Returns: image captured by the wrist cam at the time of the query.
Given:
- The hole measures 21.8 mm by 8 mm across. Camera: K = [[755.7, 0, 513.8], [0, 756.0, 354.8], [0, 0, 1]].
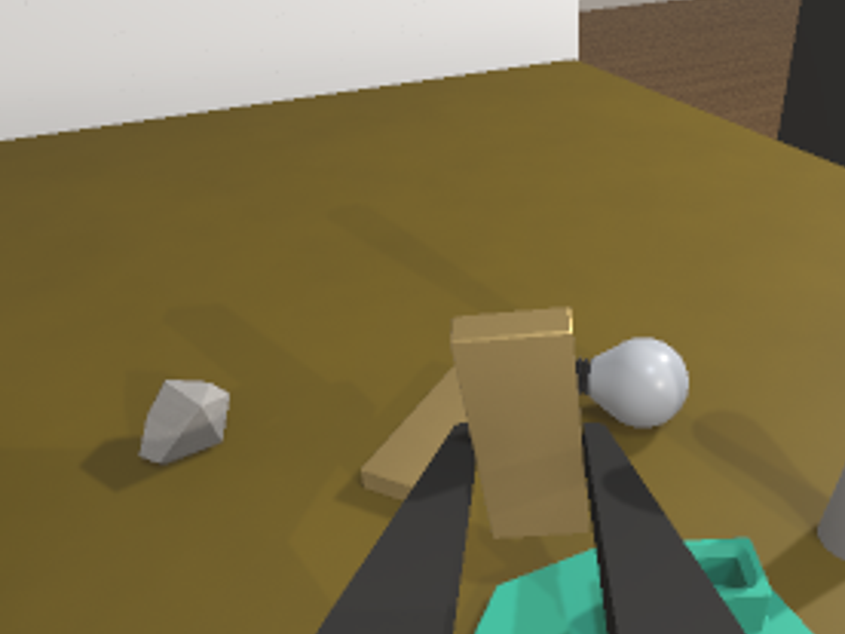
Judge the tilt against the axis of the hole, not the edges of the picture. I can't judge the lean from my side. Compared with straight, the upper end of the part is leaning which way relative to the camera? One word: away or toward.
toward
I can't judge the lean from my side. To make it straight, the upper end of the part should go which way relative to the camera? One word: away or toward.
away
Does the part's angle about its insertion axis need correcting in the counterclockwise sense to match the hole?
Yes.
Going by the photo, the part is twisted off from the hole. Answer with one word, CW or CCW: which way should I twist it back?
CCW
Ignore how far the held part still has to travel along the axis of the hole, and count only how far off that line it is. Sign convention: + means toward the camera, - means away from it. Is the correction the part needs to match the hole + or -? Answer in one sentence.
The correction is +.
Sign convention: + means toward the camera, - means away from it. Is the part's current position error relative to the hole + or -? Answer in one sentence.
The error is -.
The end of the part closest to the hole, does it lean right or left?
It leans right.
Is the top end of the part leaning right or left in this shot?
Left.
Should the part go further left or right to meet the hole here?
right
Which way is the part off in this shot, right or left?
It's off to the left.
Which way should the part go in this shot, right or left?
It should go right.
